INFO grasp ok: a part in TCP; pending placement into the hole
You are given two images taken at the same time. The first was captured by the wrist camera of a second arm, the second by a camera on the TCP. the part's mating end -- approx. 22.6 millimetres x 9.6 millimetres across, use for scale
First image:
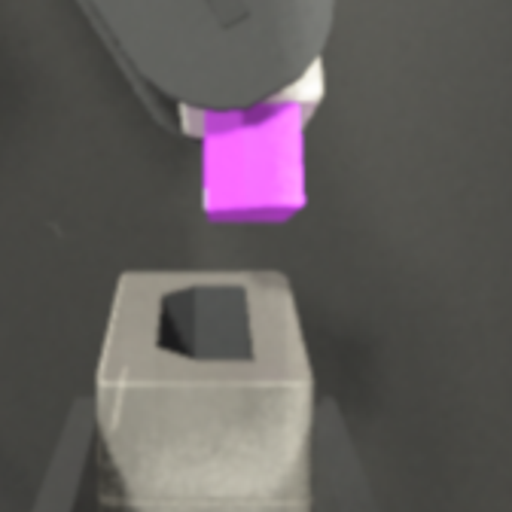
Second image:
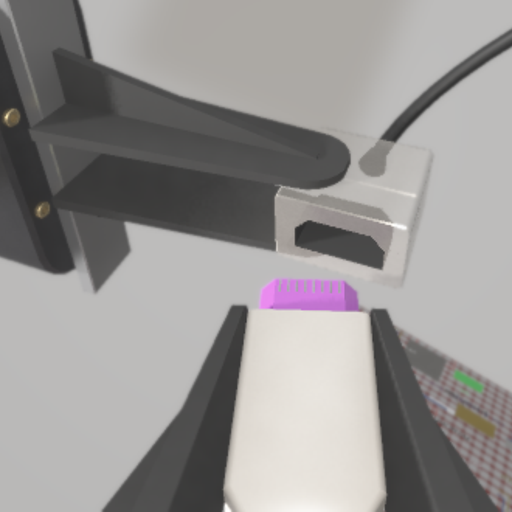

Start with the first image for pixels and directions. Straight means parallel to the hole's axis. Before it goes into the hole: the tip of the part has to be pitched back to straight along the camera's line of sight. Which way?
Away from the lens
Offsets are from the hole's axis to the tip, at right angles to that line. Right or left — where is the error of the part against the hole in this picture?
Right
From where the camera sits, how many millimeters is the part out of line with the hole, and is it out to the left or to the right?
5 mm, to the right
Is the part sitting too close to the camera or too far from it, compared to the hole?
Too close
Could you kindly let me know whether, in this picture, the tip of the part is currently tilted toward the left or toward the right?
The tip is tilted toward the right.
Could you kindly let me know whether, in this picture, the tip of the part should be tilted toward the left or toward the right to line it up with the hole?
The tip should be tilted toward the left.
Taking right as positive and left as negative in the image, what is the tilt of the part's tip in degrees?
2°
